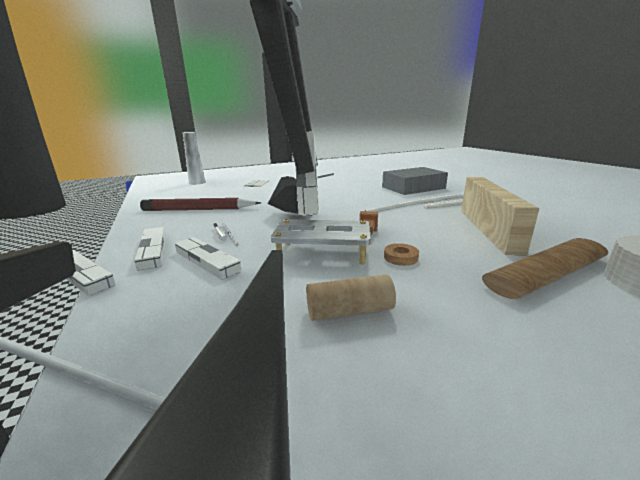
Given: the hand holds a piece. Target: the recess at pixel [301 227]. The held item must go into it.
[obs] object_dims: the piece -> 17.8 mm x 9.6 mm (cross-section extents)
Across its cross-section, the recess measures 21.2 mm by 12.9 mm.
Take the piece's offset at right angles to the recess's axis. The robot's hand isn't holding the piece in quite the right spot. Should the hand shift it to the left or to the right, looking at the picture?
It should shift it to the left.

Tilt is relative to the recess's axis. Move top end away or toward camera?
toward

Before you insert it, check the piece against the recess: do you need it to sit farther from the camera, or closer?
Closer
